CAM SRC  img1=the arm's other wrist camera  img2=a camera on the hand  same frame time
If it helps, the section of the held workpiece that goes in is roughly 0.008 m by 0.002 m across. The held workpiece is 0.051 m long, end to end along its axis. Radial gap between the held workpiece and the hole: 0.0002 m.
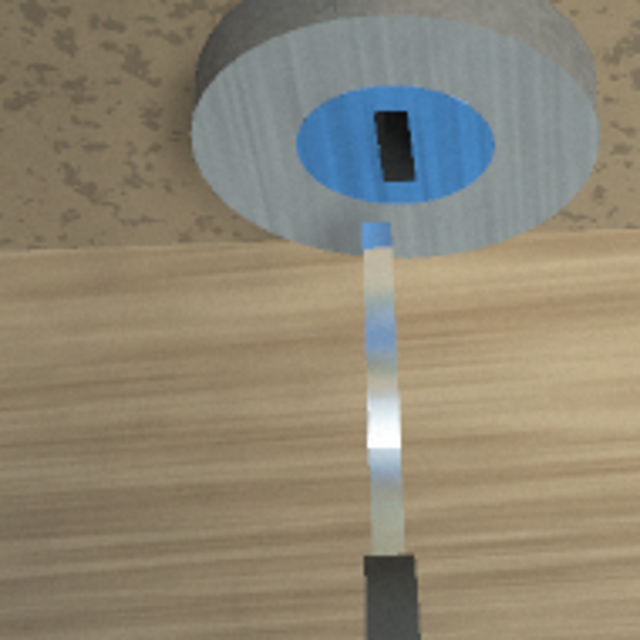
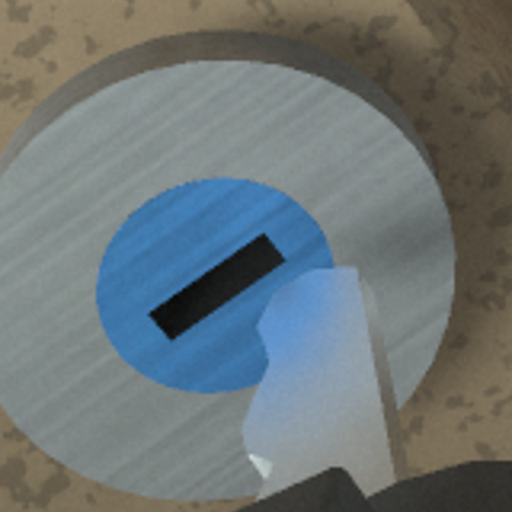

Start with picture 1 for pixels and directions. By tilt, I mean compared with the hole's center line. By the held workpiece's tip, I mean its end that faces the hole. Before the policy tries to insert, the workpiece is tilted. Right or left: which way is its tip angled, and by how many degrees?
Left, 3 degrees
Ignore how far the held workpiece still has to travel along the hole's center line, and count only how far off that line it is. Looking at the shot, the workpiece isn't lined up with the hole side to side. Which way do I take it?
Right
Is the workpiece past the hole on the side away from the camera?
Yes
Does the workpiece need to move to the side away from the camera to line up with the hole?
No
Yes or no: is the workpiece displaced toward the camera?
No
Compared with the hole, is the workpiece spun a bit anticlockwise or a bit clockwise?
clockwise
